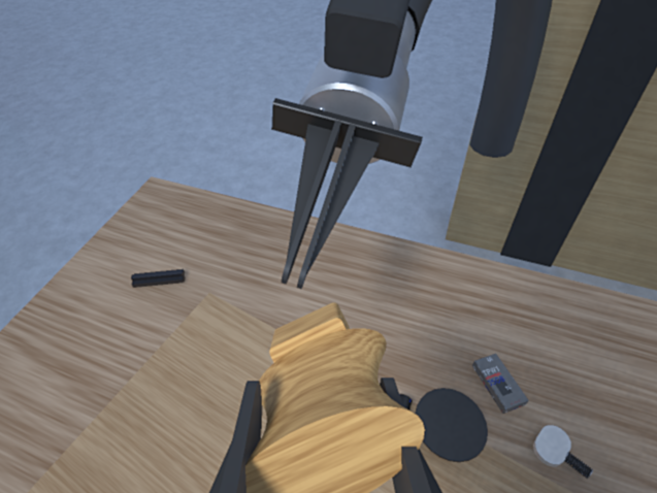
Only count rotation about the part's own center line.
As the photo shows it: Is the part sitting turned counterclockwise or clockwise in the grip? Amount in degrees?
23.7 degrees counterclockwise
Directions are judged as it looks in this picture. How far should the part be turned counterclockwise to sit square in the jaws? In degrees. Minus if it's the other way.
-23.7
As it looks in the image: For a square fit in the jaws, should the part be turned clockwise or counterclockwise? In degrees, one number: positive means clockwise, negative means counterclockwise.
23.7
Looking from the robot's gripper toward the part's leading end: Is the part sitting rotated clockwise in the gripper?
no
